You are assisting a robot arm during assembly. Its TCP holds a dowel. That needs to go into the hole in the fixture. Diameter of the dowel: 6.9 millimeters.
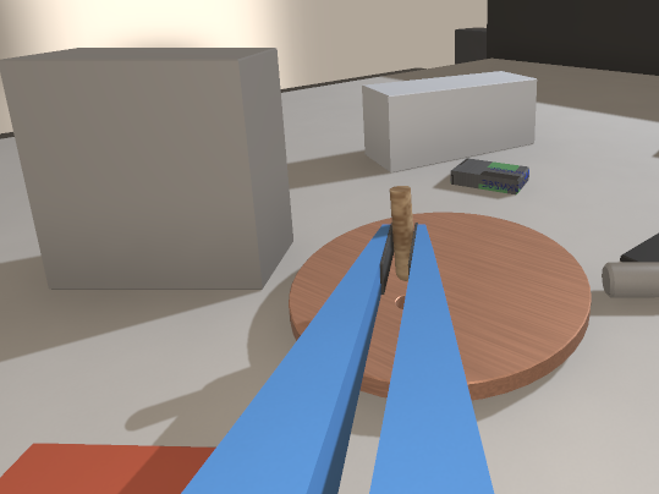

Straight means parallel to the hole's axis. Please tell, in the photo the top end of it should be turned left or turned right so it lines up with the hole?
right
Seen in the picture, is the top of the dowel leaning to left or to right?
left
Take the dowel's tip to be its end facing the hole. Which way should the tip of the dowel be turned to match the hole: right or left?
Left
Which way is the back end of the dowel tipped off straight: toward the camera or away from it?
The back end is tipped away from the camera.
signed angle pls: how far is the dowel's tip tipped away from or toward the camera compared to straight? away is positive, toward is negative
-4.5°
